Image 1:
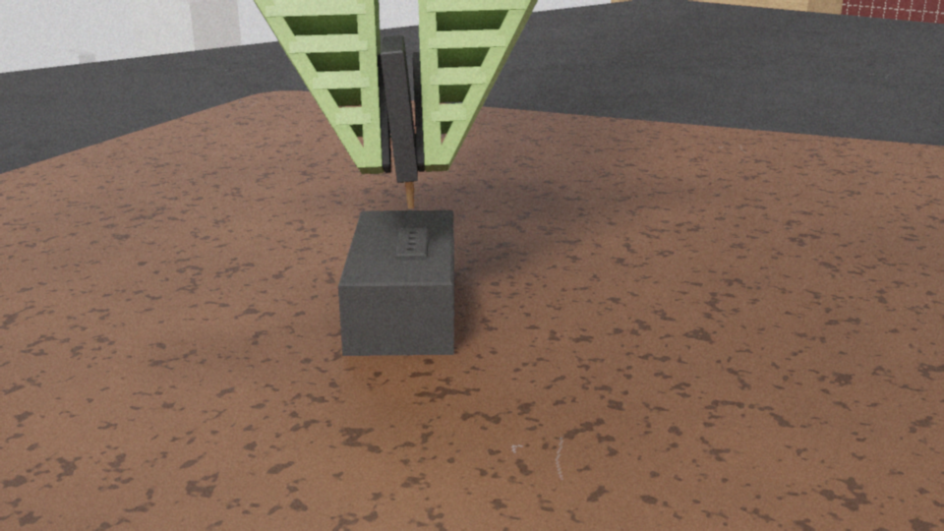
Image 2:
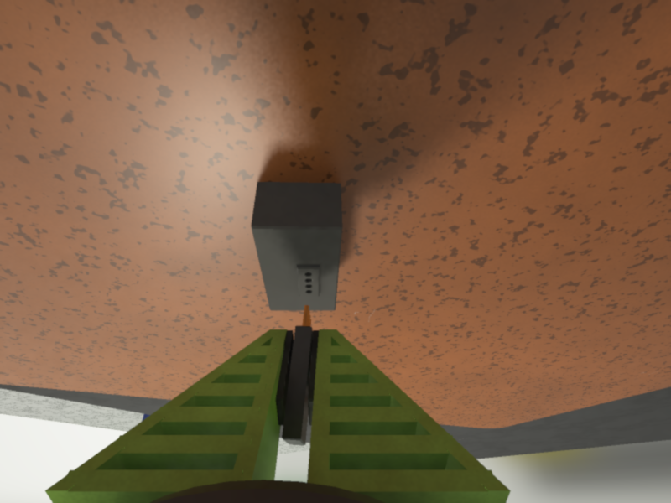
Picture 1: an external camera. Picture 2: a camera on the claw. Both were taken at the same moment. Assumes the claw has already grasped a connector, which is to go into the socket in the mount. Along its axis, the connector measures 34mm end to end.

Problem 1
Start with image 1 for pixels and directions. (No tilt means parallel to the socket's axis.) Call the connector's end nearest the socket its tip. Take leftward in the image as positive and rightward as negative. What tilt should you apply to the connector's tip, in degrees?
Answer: 5°

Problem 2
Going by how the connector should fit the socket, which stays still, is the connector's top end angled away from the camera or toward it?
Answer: The top end is angled 4 degrees toward the camera.

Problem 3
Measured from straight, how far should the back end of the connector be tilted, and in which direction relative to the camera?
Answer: 4°, away from the camera
